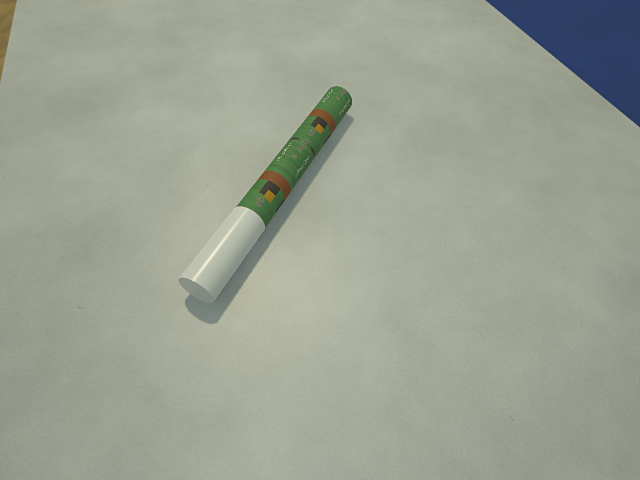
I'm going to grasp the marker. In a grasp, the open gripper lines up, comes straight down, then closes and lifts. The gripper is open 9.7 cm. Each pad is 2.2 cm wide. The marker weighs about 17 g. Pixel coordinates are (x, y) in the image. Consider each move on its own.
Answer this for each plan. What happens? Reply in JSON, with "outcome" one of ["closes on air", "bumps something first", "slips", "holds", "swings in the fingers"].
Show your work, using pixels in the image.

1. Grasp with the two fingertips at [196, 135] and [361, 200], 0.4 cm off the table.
Way in: clear.
The fingers overlap it by 1.2 cm from their tips.
Width at the pads: 1.5 cm
Once gripped, the pads press on it head-on.
Weight: about 17 g
Center of mass: [281, 177], 0.8 cm horizontally from the middle of where it's gripped
The pads can hold that.
Answer: {"outcome": "holds"}

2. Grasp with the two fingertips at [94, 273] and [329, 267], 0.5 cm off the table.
Way in: clear.
The fingers overlap it by 1.1 cm from their tips.
Width at the pads: 2.6 cm
Once gripped, the pads press on it head-on.
Weight: about 17 g
Center of mass: [281, 177], 5.8 cm horizontally from the middle of where it's gripped
The pads can hold that.
Answer: {"outcome": "holds"}

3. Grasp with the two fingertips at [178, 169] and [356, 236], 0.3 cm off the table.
Way in: clear.
The fingers overlap it by 1.3 cm from their tips.
Width at the pads: 1.5 cm
Once gripped, the pads press on it head-on.
Weight: about 17 g
Center of mass: [281, 177], 1.4 cm horizontally from the middle of where it's gripped
The pads can hold that.
Answer: {"outcome": "holds"}

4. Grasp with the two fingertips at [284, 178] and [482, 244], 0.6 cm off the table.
Way in: a finger hits the marker at [292, 149].
Answer: {"outcome": "bumps something first"}

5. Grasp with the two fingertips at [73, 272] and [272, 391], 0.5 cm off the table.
Way in: clear.
Between the pads: nothing. They close 0.6 cm to the side of it.
Answer: {"outcome": "closes on air"}

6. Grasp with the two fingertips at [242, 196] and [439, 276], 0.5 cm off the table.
Way in: clear.
The fingers overlap it by 1.1 cm from their tips.
Width at the pads: 2.0 cm
Once gripped, the pads press on it head-on.
Weight: about 17 g
Center of mass: [281, 177], 1.7 cm horizontally from the middle of where it's gripped
The pads can hold that.
Answer: {"outcome": "holds"}
